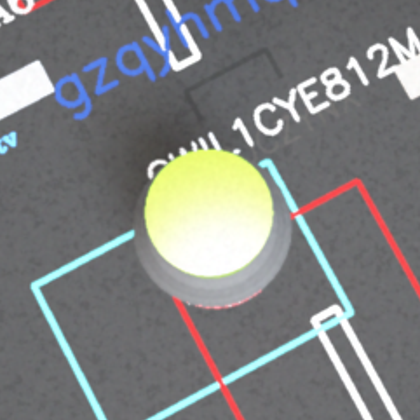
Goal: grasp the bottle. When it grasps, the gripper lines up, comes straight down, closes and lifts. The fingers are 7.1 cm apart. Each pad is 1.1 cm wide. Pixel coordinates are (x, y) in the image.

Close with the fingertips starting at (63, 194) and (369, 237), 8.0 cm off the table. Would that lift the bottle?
Yes.
